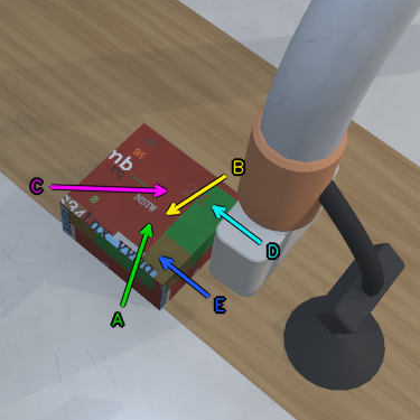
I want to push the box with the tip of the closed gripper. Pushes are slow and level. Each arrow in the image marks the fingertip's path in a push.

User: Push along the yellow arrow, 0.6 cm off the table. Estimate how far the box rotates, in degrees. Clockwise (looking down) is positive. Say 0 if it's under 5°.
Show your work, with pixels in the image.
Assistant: The push goes from (224, 176) to (168, 213).
In the image, it goes mostly left.
The center of mass is at (151, 215). Projected to the push's height, it's at (151, 226).
The push's line passes through the center of mass.
Pushing left, through the center of mass, slides it with almost no turn.
Answer: 0
